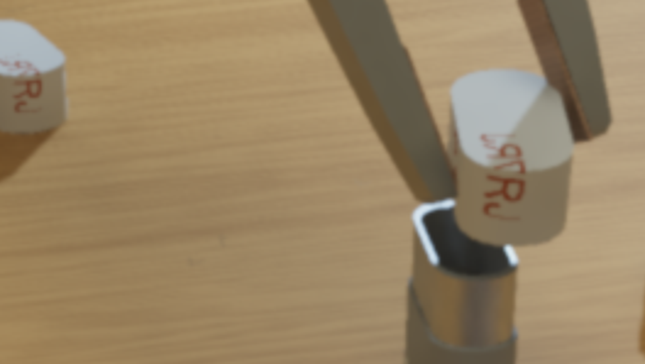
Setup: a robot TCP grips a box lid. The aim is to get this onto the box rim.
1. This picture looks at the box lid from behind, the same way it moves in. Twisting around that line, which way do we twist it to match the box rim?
Counterclockwise.
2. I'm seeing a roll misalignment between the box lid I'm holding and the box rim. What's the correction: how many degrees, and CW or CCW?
6° CCW
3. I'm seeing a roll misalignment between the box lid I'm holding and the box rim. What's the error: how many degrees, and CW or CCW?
6° CW
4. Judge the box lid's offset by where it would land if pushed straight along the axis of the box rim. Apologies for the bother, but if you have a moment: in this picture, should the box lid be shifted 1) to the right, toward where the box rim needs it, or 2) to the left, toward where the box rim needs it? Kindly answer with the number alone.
2
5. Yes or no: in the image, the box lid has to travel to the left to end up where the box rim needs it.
Yes
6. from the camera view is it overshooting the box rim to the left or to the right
to the right
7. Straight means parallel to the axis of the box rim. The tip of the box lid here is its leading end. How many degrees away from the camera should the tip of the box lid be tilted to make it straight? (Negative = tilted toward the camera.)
-5°
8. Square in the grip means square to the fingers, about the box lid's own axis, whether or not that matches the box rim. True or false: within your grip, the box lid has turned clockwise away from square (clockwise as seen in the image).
True
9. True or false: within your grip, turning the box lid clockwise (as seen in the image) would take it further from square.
True
